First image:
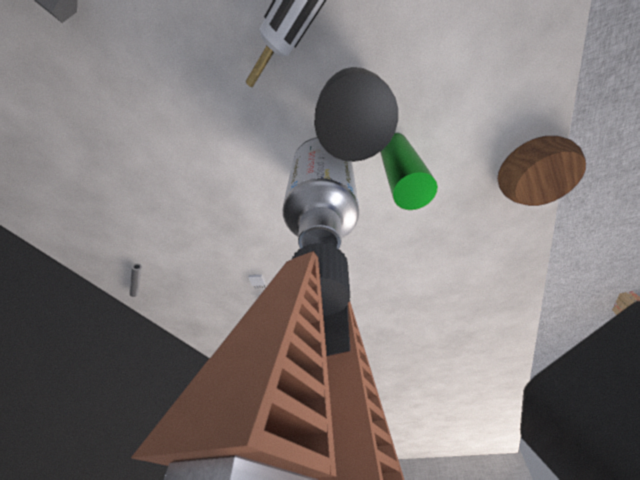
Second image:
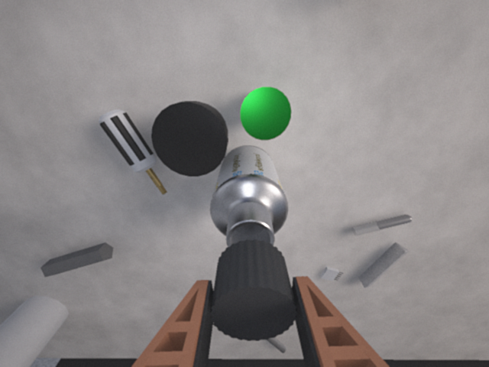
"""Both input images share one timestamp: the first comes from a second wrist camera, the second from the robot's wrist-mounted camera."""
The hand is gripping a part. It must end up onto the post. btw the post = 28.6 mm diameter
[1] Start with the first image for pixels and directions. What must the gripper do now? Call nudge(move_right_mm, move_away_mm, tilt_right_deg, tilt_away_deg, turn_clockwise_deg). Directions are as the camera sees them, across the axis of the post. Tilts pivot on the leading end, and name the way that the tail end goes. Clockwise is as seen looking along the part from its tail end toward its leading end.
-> nudge(-0.3, 0.1, 0, 0, 0)
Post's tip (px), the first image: (319, 243)
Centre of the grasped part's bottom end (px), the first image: (319, 264)
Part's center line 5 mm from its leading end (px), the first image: (319, 270)
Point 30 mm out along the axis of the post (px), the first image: (318, 278)
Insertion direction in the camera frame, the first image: [0.02, -0.66, 0.75]
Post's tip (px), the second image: (250, 240)
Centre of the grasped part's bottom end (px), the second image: (251, 265)
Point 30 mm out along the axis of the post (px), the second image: (252, 286)
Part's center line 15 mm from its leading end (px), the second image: (252, 293)
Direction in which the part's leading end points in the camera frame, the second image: [0.00, -0.43, 0.90]
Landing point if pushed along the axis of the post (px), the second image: (250, 240)
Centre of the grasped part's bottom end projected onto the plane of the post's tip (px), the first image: (320, 242)
